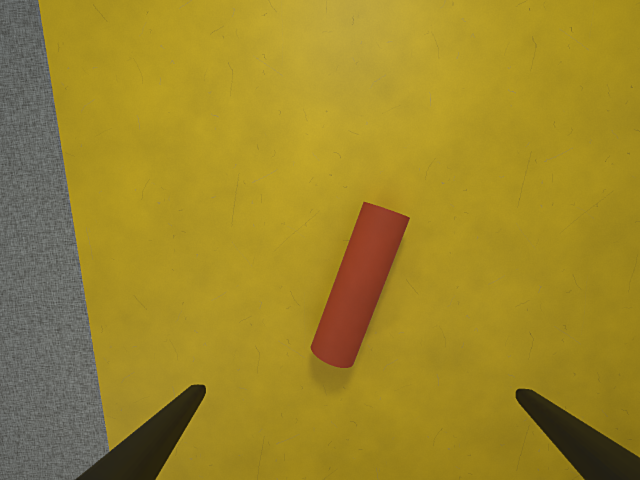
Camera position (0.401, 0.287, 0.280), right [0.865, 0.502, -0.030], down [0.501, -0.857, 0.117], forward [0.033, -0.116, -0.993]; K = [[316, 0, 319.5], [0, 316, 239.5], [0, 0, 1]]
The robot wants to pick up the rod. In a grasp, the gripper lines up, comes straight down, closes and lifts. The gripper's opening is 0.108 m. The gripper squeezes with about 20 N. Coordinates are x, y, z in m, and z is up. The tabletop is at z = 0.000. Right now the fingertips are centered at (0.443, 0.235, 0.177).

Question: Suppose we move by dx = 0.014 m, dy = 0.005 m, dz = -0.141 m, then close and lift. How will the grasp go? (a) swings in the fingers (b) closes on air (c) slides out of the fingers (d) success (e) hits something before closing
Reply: c

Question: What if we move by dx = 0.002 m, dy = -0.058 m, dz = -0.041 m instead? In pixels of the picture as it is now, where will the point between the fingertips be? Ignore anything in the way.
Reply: (295, 437)

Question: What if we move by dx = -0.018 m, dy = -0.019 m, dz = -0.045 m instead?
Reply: (299, 351)

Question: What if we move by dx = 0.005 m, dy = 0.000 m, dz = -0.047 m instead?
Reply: (358, 340)

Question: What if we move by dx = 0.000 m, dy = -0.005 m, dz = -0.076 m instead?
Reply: (342, 322)

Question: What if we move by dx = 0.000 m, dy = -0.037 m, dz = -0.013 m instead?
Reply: (307, 447)

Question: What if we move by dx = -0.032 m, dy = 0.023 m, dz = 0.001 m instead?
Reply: (312, 293)

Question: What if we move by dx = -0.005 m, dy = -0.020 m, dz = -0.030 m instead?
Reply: (318, 383)

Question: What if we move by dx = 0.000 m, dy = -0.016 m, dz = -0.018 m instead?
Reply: (333, 397)
